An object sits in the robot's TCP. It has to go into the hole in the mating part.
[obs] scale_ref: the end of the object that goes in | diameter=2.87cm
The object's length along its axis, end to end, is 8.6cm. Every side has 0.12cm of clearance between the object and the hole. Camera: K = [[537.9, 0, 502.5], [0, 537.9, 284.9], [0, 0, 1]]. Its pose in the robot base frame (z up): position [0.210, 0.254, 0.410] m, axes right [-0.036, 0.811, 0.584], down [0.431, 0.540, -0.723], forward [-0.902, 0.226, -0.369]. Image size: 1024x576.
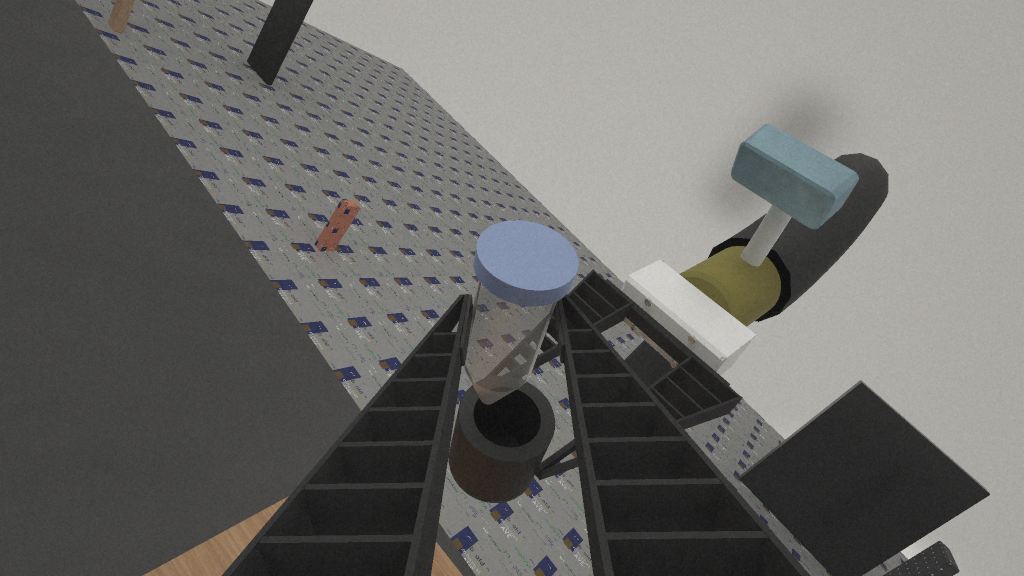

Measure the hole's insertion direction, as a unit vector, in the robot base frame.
[-0.32, 0.39, -0.86]

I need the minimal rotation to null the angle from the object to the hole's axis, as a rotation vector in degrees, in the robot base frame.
[0, 0, 0]

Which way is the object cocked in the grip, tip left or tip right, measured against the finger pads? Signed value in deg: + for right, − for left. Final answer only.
-13

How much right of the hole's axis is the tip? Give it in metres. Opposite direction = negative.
-0.0108

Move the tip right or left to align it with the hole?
Right

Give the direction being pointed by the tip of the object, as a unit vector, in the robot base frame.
[-0.32, 0.39, -0.86]

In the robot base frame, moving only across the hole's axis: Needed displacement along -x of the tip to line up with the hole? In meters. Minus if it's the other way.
-0.0014

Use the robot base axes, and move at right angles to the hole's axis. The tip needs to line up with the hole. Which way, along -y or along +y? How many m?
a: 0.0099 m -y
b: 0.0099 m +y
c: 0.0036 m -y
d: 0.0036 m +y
b

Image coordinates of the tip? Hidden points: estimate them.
(487, 397)

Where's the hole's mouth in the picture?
(507, 415)

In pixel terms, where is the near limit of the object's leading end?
(485, 403)

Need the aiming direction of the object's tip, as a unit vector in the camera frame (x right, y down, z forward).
[-0.17, 0.70, 0.69]

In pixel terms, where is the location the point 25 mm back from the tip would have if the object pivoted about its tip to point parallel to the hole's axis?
(497, 363)

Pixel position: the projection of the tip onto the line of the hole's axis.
(511, 404)

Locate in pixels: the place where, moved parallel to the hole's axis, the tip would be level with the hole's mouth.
(484, 408)
